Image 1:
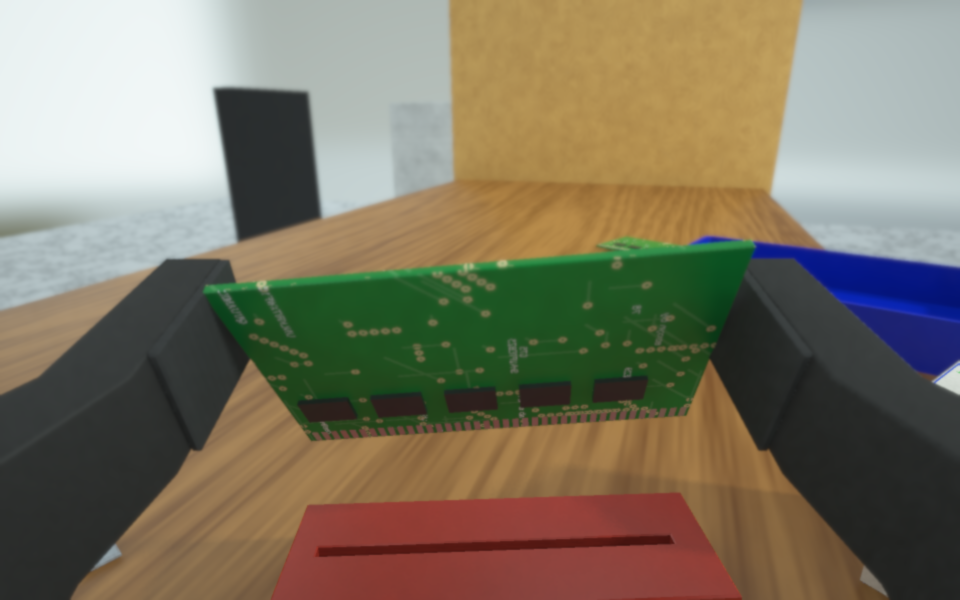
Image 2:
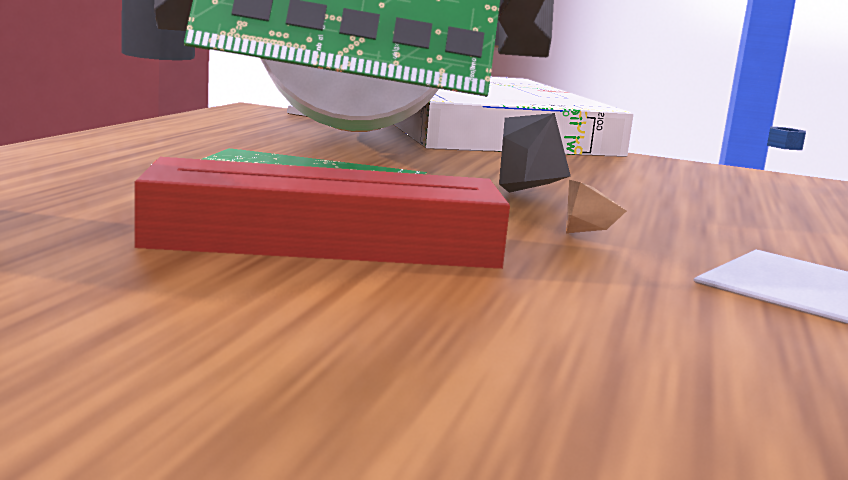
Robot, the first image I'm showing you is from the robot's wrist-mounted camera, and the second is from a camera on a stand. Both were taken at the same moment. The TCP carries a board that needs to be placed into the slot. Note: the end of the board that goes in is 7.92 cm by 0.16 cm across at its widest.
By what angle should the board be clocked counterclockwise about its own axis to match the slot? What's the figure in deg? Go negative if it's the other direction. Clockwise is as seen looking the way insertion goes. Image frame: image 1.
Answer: 2
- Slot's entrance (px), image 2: (330, 179)
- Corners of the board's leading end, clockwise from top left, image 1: (320, 434), (675, 409), (677, 416), (319, 441)
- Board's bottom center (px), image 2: (337, 70)
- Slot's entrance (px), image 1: (496, 544)
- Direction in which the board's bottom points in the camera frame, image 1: [0.09, 0.65, 0.76]
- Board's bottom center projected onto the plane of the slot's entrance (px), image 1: (495, 536)
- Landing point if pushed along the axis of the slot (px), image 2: (331, 181)
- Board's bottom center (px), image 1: (495, 425)
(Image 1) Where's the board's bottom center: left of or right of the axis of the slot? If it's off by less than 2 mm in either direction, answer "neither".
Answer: neither
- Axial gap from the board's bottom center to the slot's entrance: 29.2 mm
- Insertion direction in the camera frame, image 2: [-0.09, 0.96, 0.27]
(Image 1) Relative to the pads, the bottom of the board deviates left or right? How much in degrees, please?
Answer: Right, 5°
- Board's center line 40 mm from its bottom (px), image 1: (476, 304)
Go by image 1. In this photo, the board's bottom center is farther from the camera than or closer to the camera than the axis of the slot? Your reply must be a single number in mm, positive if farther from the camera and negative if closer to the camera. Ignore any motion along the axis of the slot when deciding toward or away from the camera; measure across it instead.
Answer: 2.5
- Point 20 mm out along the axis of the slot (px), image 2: (335, 105)
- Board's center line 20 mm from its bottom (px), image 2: (349, 2)
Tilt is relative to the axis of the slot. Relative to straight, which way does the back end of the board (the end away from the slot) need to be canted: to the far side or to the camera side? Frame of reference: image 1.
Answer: Far side
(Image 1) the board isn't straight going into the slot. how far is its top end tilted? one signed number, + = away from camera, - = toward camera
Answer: -31°
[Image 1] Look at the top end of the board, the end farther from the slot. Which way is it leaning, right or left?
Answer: Left
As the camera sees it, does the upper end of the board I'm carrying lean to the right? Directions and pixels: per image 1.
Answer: No
